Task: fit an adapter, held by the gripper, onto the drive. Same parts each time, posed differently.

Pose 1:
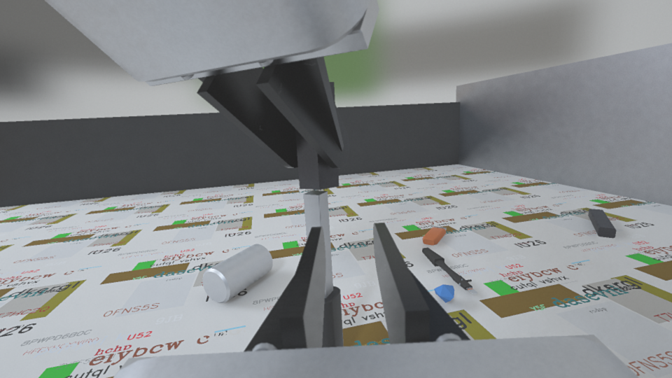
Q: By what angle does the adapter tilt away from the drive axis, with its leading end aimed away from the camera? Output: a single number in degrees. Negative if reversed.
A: -2
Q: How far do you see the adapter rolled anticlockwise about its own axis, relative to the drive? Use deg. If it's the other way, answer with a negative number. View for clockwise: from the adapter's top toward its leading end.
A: -30
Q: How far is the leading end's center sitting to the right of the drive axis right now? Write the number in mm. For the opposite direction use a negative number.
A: 2.2
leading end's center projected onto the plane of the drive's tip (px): (319, 192)
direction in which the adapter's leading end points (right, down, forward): [0.05, 0.98, 0.18]

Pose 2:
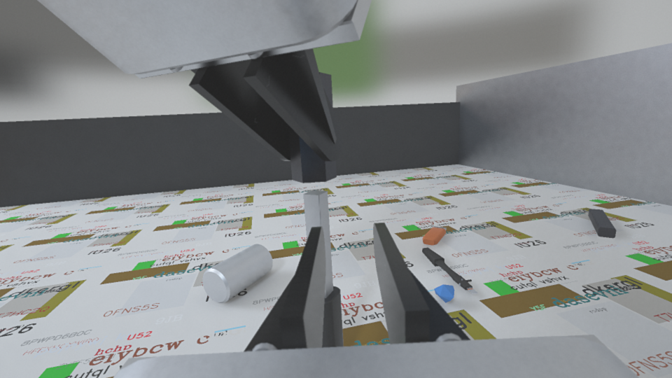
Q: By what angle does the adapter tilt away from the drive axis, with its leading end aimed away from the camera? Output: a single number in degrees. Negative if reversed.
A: 0
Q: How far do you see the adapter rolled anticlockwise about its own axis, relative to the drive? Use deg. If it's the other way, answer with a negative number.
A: 0
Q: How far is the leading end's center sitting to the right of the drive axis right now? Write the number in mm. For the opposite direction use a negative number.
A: 0.0
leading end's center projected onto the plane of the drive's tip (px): (315, 192)
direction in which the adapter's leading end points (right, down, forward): [0.05, 0.98, 0.21]

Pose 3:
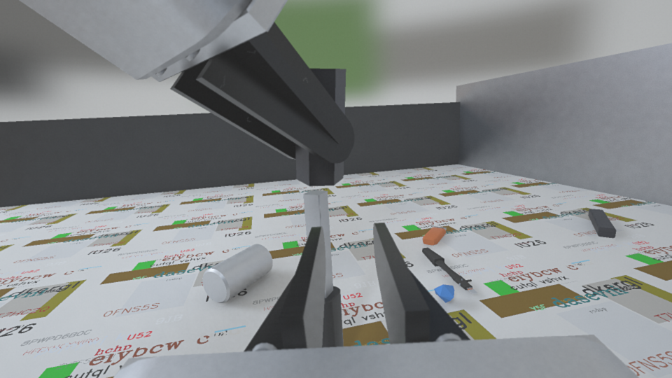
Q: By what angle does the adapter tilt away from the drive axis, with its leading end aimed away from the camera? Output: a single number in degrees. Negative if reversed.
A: 9
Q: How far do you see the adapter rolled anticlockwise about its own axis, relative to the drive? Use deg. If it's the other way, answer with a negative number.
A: 3
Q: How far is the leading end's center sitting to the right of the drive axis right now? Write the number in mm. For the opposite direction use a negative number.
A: 2.8
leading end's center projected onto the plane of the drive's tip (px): (321, 196)
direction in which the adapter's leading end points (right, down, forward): [-0.01, 0.93, 0.36]

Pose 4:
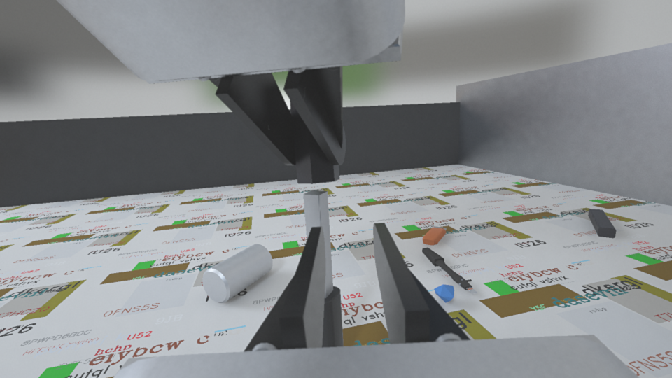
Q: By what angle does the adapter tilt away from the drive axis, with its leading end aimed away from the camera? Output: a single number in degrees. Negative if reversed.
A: -6
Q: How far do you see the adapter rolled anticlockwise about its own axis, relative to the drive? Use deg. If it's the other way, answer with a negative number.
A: 13
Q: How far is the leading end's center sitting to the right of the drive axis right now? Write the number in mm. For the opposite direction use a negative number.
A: 2.3
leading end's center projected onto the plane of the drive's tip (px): (319, 190)
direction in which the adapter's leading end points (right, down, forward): [0.08, 0.99, 0.11]

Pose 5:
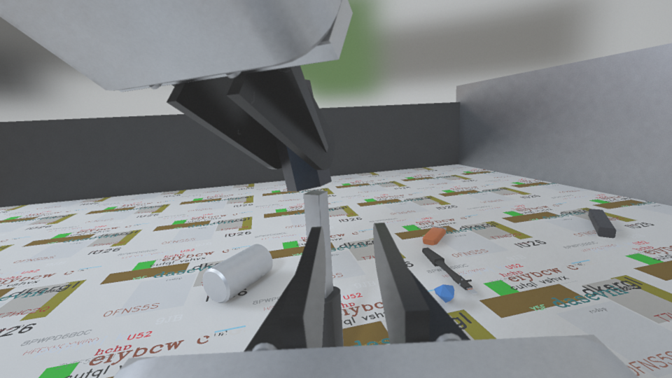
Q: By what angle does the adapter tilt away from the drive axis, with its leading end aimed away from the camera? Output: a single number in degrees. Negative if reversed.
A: -5
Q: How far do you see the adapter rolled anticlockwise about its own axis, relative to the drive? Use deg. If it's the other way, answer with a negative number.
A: -1
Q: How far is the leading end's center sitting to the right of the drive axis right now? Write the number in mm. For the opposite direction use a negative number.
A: -2.7
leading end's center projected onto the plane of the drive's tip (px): (310, 194)
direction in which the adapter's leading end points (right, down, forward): [0.21, 0.97, 0.14]
